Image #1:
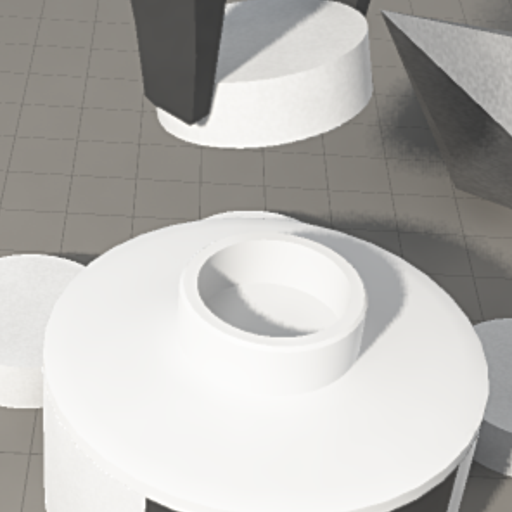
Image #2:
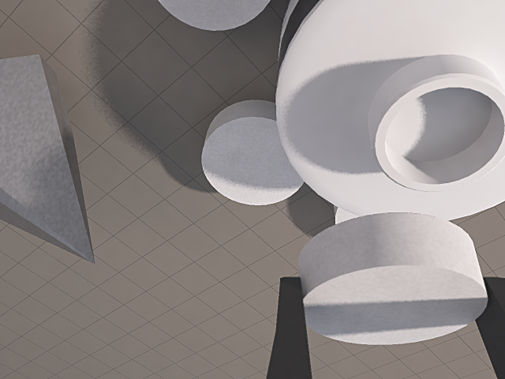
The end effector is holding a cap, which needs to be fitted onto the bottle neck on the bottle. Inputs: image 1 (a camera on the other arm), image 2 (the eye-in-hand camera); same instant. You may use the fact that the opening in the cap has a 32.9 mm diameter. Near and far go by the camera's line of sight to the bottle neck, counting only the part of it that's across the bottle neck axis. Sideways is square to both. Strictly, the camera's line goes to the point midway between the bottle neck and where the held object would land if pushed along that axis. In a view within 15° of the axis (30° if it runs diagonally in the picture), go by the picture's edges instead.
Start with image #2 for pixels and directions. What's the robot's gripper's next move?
Swing the cap's rear end 3.1 deg right and 13.4 deg to the near side, pivoting on its leading end. Shift the cap 19.2 mm right and 10.1 mm to the near side. Then push it straight on.
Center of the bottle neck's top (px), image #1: (274, 286)
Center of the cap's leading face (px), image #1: (264, 100)
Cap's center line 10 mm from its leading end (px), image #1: (257, 45)
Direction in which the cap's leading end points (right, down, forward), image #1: [0.14, 0.84, 0.52]
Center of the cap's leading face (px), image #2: (383, 260)
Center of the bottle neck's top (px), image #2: (443, 139)
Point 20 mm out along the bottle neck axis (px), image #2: (465, 194)
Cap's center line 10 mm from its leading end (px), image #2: (389, 303)
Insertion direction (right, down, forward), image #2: [0.07, -0.63, 0.78]
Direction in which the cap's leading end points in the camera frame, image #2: [0.03, -0.79, 0.61]
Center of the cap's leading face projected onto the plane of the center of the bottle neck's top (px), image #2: (371, 193)
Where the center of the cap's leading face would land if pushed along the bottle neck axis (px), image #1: (252, 211)

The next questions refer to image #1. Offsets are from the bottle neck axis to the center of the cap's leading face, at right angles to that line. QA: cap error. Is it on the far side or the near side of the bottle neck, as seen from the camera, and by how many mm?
Far side, 21.0 mm

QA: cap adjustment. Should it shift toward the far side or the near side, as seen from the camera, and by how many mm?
Near side, 21.0 mm
